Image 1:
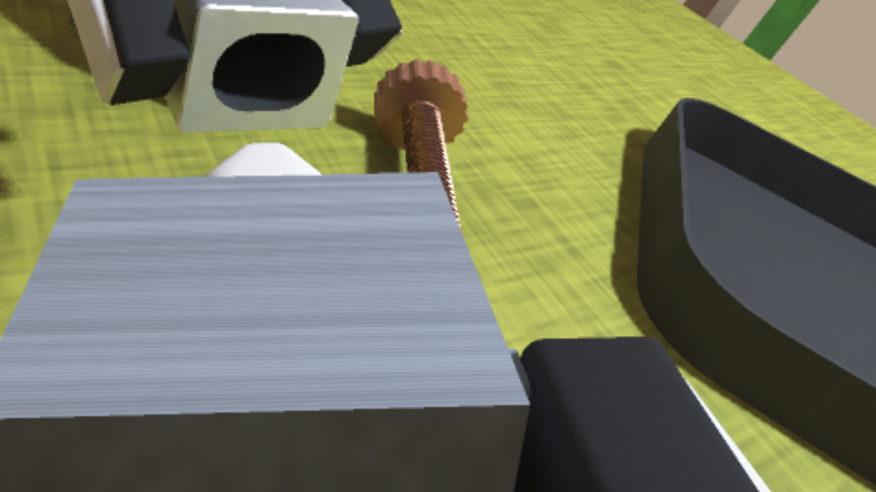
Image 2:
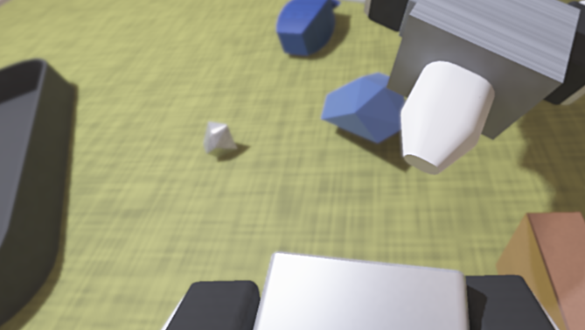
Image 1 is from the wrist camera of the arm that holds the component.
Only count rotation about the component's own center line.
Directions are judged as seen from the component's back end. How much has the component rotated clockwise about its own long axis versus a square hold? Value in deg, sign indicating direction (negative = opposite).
0
